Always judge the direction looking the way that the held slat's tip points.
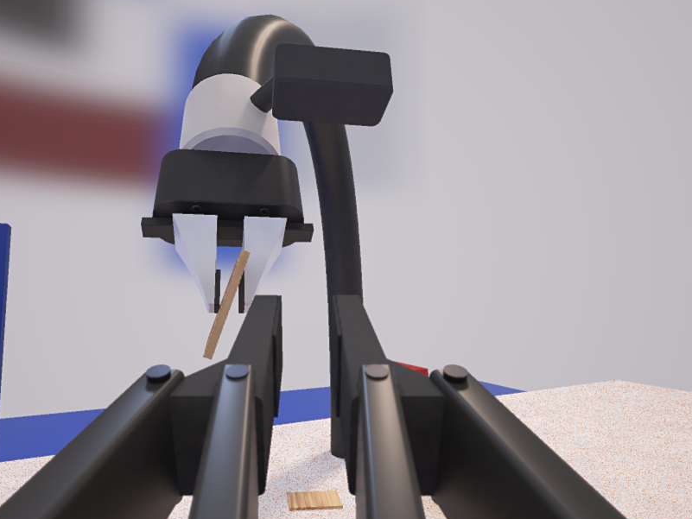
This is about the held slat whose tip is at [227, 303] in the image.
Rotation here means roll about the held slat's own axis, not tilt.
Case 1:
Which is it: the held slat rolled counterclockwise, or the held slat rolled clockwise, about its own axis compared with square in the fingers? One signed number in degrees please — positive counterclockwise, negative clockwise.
19
